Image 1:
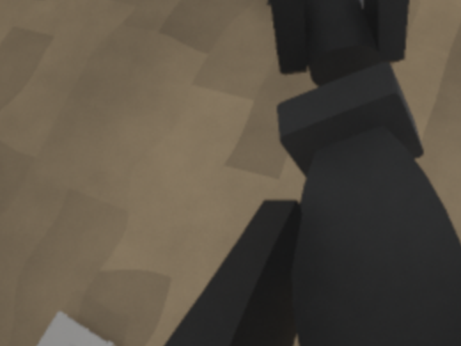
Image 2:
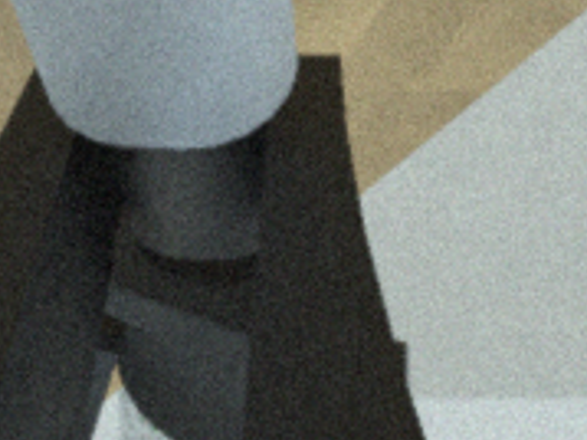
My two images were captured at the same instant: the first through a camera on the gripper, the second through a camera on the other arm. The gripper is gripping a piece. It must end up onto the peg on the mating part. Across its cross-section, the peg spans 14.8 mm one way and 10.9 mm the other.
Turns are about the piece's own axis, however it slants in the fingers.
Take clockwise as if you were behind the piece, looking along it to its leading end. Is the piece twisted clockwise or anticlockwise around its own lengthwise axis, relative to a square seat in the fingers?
anticlockwise
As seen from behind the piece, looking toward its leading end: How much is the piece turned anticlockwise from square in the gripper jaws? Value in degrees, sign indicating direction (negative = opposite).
12
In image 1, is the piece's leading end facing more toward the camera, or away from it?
away
